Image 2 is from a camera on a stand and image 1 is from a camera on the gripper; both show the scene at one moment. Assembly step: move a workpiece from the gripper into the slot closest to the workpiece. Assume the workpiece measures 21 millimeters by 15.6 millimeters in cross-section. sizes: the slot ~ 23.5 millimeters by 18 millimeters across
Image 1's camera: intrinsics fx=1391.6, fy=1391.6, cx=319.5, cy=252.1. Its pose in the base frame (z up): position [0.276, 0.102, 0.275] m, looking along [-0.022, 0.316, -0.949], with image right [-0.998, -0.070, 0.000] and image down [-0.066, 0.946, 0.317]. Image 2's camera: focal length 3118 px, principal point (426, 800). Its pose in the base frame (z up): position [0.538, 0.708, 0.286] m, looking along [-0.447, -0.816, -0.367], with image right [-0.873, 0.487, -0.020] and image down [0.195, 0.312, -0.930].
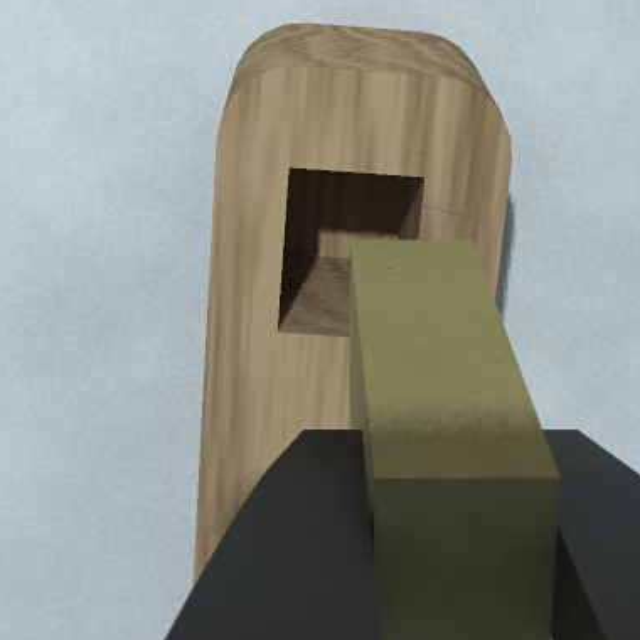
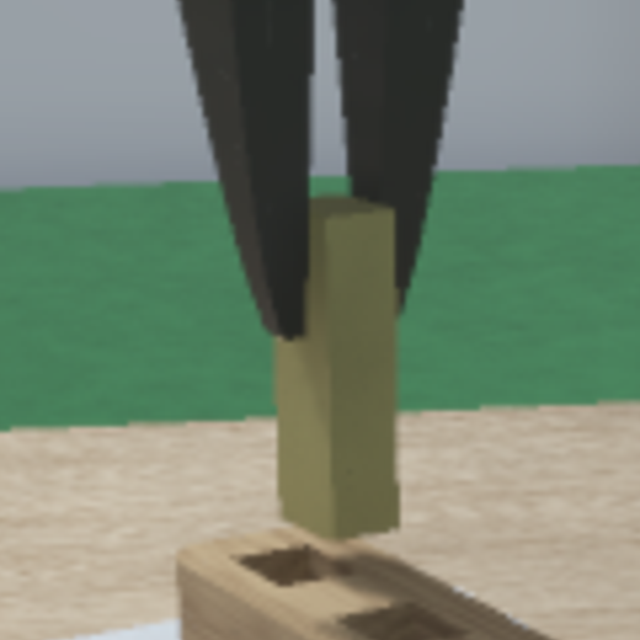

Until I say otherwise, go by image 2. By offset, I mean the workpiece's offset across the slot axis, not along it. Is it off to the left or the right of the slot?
right

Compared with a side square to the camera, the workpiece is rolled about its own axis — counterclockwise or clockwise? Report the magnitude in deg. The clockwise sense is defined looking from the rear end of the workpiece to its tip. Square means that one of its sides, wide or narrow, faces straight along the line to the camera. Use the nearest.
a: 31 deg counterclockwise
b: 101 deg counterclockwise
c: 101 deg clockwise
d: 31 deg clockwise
a

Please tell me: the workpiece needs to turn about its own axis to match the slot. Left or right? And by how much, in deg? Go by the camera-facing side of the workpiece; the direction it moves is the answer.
left, 4 deg

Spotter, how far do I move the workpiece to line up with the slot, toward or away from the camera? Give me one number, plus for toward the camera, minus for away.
-0.8 mm
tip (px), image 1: (409, 316)
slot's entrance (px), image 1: (349, 256)
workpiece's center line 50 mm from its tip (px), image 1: (447, 504)
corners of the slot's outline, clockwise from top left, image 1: (288, 167), (424, 177), (407, 341), (277, 332)
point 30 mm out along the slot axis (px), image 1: (354, 339)
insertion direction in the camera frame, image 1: [0.00, -0.32, 0.95]
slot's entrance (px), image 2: (294, 565)
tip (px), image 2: (338, 524)
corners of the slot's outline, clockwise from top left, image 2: (229, 558), (307, 544), (360, 573), (280, 587)
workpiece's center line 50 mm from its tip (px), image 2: (333, 279)
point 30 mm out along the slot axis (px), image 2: (288, 422)
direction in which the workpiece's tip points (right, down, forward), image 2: [0.01, 0.93, 0.36]
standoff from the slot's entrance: 8.7 mm
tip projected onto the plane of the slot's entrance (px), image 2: (340, 565)
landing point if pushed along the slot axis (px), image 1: (405, 293)

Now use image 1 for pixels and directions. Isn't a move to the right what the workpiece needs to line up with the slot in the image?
No

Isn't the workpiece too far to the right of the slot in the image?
Yes
